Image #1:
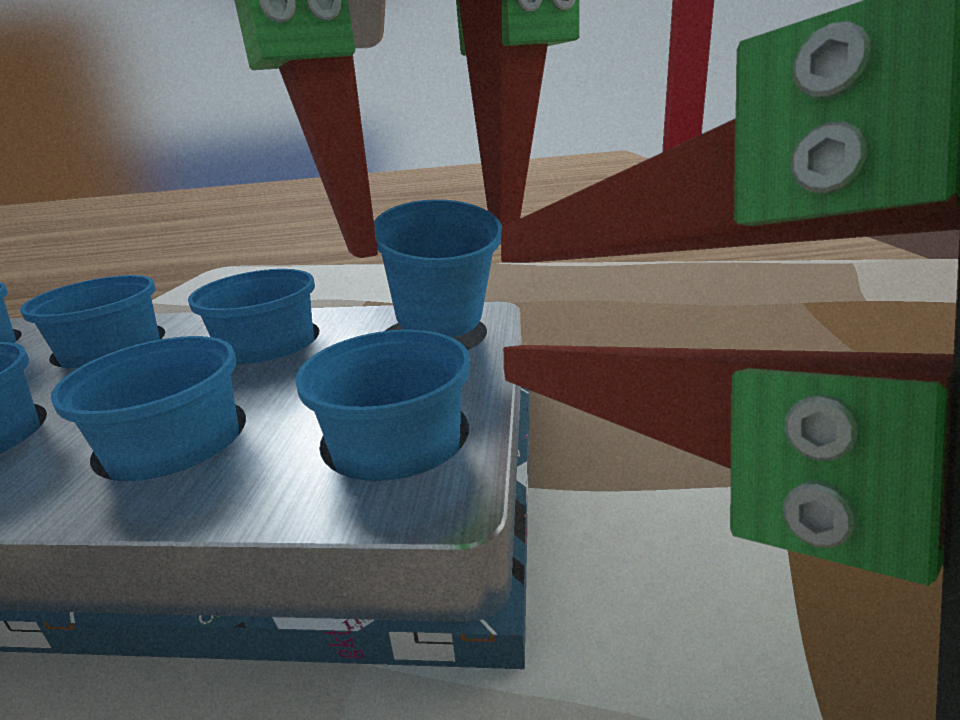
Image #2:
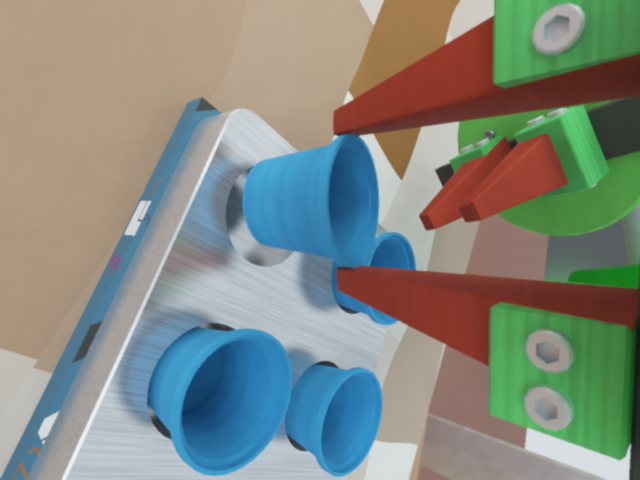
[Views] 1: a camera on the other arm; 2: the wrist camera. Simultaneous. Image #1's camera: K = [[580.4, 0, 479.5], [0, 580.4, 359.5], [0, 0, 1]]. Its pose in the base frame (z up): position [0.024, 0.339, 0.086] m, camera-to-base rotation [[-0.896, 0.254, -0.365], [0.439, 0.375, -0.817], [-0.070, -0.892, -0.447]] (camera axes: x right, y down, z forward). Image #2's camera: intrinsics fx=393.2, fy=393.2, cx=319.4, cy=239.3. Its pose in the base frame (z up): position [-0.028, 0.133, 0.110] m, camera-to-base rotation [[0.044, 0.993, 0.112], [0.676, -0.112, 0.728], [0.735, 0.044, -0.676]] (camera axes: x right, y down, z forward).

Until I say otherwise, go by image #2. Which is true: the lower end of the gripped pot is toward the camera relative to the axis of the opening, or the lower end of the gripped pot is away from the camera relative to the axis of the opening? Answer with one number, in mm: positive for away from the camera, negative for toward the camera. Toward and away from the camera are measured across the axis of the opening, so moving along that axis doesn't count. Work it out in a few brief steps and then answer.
Image #2: leading end at [270, 203], opening at [269, 215]
Image #1: leading end at [438, 312], opening at [432, 334]
Let g be the gap along the axis, d the offset away from image #2's camera, and s the offset downward in image #2
s ≈ -3.4 mm
In image #2 it looks 0.4 mm out along the axis: 0.64 g + 0.77 d + 0.02 s = 0.4
In image #1 it looks 5.7 mm out along the axis: 0.92 g - 0.38 d - 0.11 s = 5.7
Solving: g = 4.5 mm, d = -3.1 mm
So: -3.1
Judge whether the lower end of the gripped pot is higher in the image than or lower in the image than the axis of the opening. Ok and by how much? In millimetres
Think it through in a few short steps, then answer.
Leading end at [270, 203], opening at [269, 215]
Gap along the axis ≈ 4.5 mm
Pushed straight in, it lands at [260, 203]
Its miss has a component of 12.2 px up in the image
Scale that way ≈ 3.59 px/mm
Offset = 12.2 / 3.59 = 3.4 mm
So: Higher, 3.4 mm
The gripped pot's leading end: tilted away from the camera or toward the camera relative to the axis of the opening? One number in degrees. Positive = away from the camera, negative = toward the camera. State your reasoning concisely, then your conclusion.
If it were straight, the gripped pot would be seen about 40° from end-on
It's seen about 54° from end-on
Its tail end leans 54 - 40 = 14° away from the camera, so its leading end points toward the camera
So: -14
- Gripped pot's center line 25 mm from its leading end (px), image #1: [436, 227]
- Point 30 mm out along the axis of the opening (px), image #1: [419, 221]
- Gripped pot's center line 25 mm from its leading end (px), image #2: [356, 201]
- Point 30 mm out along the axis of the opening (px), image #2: [353, 216]
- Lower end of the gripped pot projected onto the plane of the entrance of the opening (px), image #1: [440, 327]
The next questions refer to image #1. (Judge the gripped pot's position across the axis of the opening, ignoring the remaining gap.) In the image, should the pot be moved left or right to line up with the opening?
Left
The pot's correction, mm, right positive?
-2.3 mm
